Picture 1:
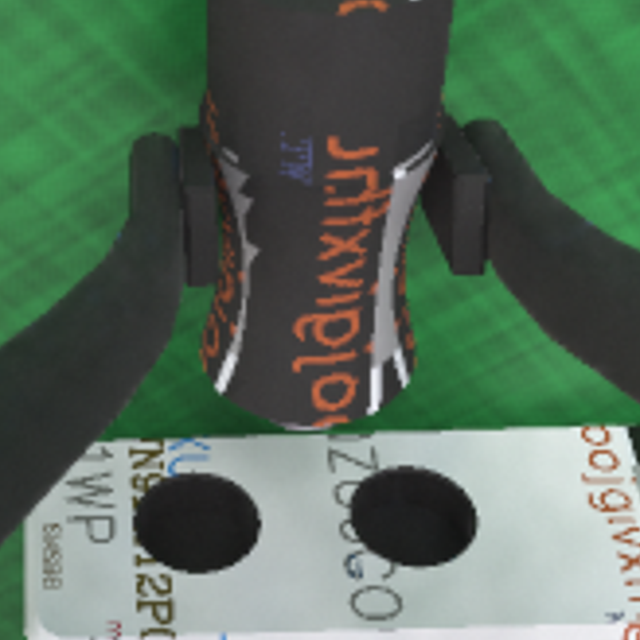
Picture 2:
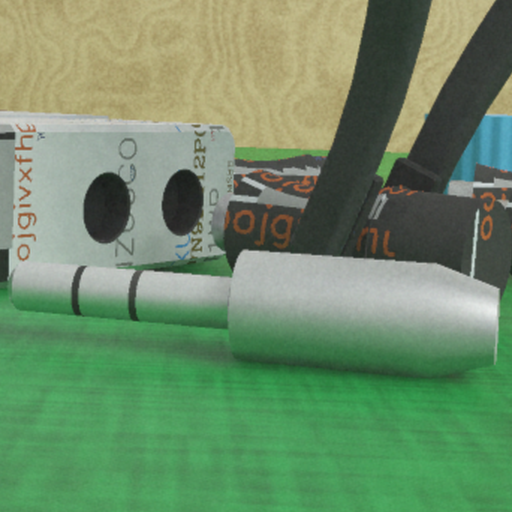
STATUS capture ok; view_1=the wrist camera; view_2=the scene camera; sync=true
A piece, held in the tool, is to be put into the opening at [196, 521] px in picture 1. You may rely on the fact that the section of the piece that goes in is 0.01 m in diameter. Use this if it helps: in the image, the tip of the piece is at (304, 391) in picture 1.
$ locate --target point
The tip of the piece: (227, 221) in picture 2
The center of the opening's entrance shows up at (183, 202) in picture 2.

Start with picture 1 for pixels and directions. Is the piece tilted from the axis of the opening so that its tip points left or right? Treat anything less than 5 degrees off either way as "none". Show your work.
Tip at (304, 391)
30 mm back along its center line: (321, 121)
If it were straight, that would be at (332, 129)
The difference has a component of 11.6 px left
At about 13.4 px/mm, that's 11.6 / 13.4 = 0.9 mm
Its back end leans asin(0.9 / 30) = 2° that way, so its tip points right
=> none
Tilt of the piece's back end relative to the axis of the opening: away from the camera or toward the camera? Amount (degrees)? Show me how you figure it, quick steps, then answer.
Tip at (304, 391)
30 mm back along its center line: (321, 121)
If it were straight, that would be at (332, 129)
The difference has a component of 7.0 px away from the camera
At about 8.4 px/mm, that's 7.0 / 8.4 = 0.8 mm
Its back end leans asin(0.8 / 30) = 2° that way, so its tip points toward the camera
=> Away, 2 degrees
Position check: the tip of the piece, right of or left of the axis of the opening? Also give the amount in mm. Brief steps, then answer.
Tip at (304, 391), opening at (196, 521)
Gap along the axis ≈ 16.9 mm
Pushed straight in, it lands at (292, 507)
Its miss has a component of 94.1 px right
Scale that way ≈ 10.5 px/mm
Offset = 94.1 / 10.5 = 9.0 mm
=> Right, 9.0 mm
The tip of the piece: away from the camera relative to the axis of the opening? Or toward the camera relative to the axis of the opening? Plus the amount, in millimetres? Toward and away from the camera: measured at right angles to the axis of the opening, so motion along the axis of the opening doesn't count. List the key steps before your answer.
Picture 1: tip at (304, 391), opening at (196, 521)
Picture 2: tip at (227, 221), opening at (183, 202)
Let g be the gap along the axis, d the offset away from picture 1's camera, and s the offset to the right in picture 1
s ≈ 9.0 mm
In picture 1 it looks 12.0 mm out along the axis: 0.6 g + 0.8 d - 0.04 s = 12.0
In picture 2 it looks 7.7 mm out along the axis: 0.79 g - 0.02 d - 0.62 s = 7.7
Solving: g = 16.9 mm, d = 2.8 mm
=> Away, 2.8 mm
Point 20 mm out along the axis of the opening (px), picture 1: (201, 383)
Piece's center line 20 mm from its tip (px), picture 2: (332, 237)
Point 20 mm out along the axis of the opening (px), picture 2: (275, 212)
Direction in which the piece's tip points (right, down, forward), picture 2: [-0.76, -0.09, 0.64]
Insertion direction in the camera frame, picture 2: [-0.75, -0.06, 0.66]
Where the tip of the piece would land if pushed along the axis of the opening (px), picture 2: (150, 213)
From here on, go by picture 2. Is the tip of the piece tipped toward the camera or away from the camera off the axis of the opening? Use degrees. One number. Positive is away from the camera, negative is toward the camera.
-2
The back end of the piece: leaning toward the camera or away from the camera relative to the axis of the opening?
Away
